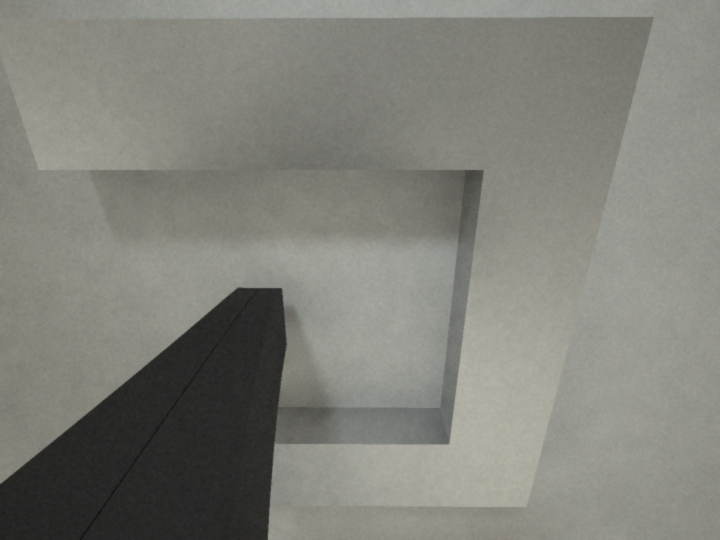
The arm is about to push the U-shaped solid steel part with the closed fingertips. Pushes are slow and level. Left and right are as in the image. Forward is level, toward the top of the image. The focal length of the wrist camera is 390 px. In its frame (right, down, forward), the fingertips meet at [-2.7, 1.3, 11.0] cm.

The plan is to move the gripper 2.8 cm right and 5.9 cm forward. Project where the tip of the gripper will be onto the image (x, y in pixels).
[364, 83]

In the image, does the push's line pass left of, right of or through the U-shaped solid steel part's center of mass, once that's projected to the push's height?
Left of it

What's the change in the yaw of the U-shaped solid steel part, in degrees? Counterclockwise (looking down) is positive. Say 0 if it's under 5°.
-10
